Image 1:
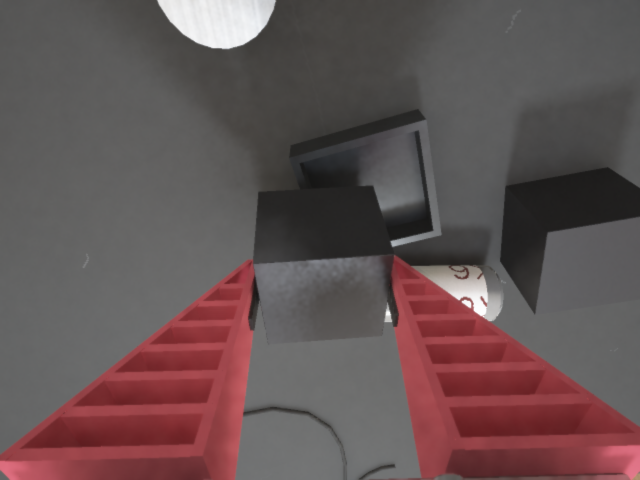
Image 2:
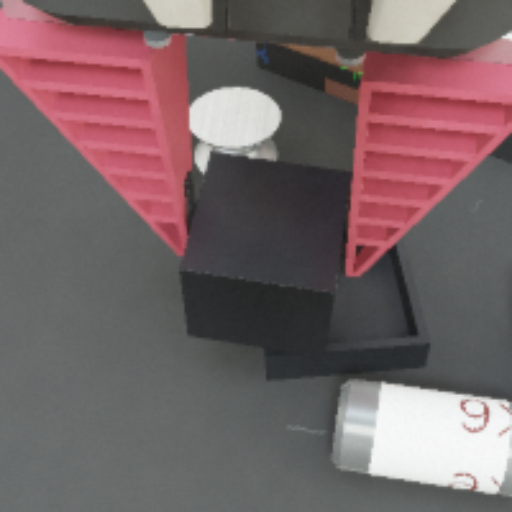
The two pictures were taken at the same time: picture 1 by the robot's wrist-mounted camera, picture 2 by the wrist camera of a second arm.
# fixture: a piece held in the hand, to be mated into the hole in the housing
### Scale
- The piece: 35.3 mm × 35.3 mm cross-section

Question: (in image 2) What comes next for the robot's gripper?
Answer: Swing the piece's rear end 2° left and 8° away from the camera, pivoting on its leading end. Turn it 15° counterclockwise, as seen from its rear end. Shift the piece 19.0 mm right and 6.6 mm away from the camera. Then slide it straight in.

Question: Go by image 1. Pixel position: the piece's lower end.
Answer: [317, 231]

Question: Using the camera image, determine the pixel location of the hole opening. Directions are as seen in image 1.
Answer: [370, 199]

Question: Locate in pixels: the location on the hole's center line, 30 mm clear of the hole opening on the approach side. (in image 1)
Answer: [383, 251]

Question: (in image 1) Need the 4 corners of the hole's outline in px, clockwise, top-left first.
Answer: [299, 163], [418, 130], [433, 231], [330, 255]

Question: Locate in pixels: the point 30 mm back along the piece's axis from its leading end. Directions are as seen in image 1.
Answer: [324, 301]

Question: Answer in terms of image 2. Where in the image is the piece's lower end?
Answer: [266, 289]

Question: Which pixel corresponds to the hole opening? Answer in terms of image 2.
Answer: [337, 287]

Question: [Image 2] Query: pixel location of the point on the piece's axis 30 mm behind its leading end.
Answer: [269, 220]

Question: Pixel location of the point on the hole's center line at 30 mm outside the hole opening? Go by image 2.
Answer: [343, 208]

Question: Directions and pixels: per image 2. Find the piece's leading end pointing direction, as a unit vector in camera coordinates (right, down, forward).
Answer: [-0.04, 0.49, 0.87]

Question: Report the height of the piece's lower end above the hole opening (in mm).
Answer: 5.9 mm

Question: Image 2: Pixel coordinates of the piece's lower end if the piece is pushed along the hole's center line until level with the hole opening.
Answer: [267, 303]

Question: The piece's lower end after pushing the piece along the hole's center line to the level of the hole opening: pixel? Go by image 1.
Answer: [317, 222]
